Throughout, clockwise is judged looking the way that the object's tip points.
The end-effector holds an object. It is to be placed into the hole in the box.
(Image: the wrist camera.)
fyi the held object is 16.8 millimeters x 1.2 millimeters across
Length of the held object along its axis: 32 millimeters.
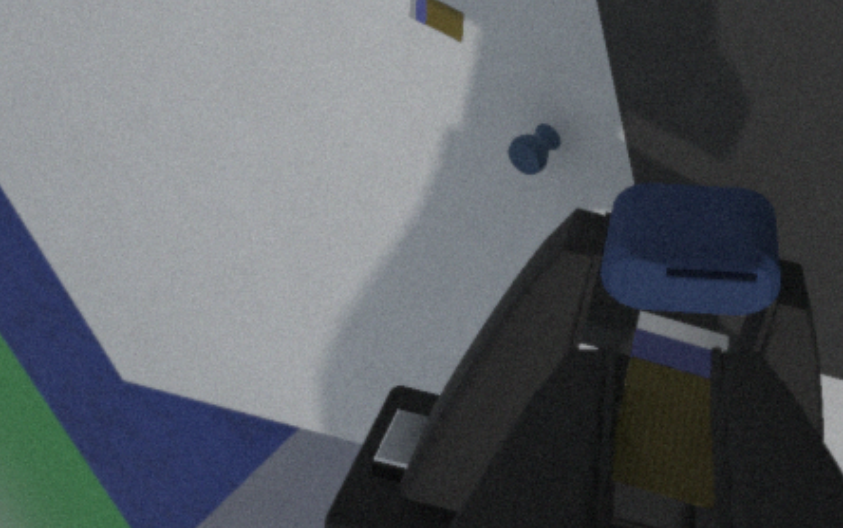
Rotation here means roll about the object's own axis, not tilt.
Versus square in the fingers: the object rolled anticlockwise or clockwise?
clockwise
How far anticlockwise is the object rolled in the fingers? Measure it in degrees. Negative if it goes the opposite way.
-14
